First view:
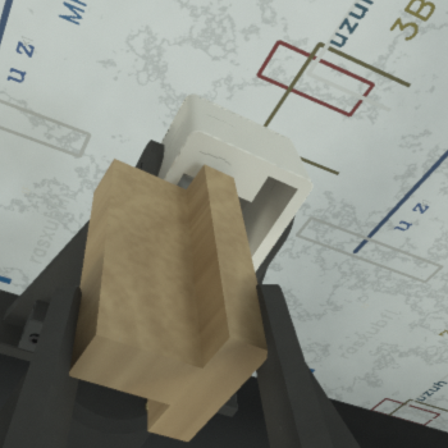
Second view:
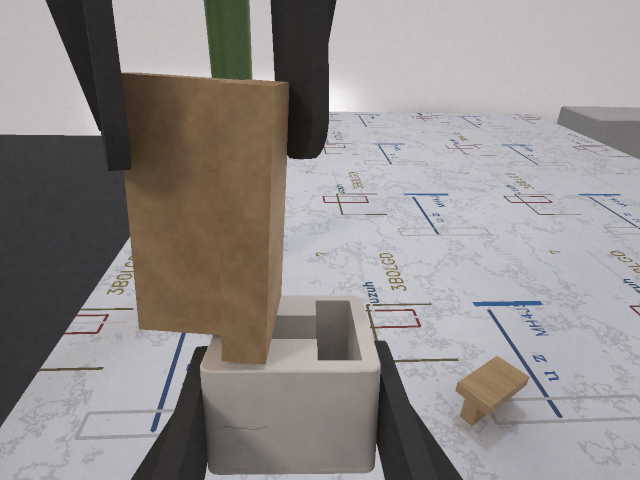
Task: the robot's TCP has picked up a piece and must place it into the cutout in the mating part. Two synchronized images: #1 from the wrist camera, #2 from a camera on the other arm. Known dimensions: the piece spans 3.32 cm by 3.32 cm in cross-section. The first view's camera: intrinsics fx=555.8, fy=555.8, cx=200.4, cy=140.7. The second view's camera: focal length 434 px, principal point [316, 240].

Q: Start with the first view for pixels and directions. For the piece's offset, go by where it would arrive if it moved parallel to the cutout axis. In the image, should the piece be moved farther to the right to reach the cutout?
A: Yes

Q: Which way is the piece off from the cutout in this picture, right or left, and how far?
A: Left, 19.5 mm

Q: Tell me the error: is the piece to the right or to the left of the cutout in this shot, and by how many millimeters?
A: To the left, 19.5 millimeters

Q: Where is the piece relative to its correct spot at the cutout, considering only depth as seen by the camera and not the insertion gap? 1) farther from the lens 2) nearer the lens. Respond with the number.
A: 2

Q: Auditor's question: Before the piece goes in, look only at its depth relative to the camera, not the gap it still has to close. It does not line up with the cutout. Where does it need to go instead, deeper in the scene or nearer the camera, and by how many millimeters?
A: Deeper in the scene, 9.0 mm

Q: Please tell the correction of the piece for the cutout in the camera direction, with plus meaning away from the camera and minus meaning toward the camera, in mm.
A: +9.0 mm

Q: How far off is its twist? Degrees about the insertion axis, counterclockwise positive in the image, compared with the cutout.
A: -3

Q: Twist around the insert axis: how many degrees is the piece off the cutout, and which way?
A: 3°, clockwise

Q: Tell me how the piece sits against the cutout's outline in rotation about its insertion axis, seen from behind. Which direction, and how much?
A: Clockwise, 3 degrees

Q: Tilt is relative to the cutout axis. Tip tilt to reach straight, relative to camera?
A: 6° away from the camera.
